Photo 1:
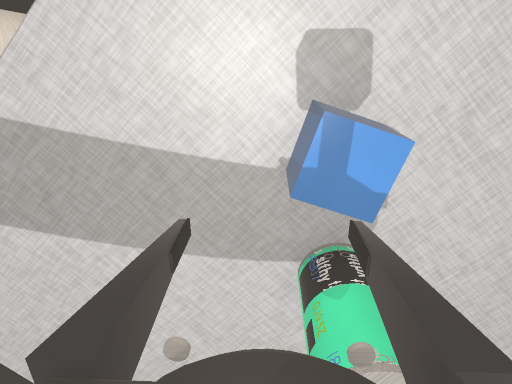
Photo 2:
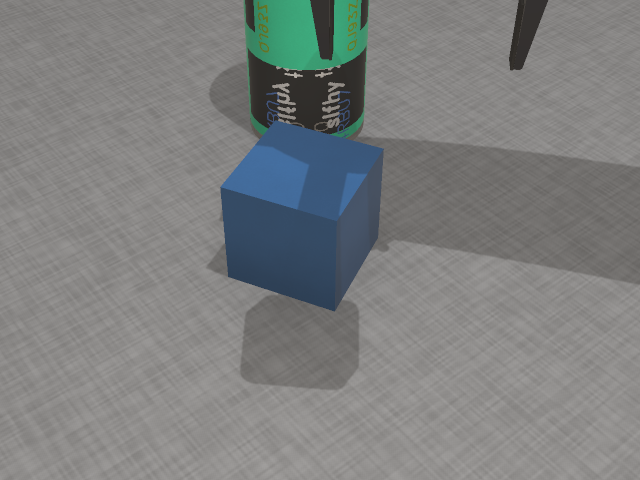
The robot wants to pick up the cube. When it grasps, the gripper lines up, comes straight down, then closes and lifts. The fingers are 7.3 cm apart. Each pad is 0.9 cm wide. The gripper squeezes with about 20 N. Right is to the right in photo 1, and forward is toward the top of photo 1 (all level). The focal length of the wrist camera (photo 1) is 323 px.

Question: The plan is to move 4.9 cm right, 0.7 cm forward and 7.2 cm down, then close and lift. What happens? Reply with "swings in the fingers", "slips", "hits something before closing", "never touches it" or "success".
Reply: success

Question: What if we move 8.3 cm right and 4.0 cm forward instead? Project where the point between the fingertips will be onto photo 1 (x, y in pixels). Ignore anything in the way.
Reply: (474, 144)

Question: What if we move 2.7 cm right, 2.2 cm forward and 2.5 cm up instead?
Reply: (344, 206)

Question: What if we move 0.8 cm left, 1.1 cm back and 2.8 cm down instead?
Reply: (254, 220)

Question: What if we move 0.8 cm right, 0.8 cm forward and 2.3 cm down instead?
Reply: (284, 193)
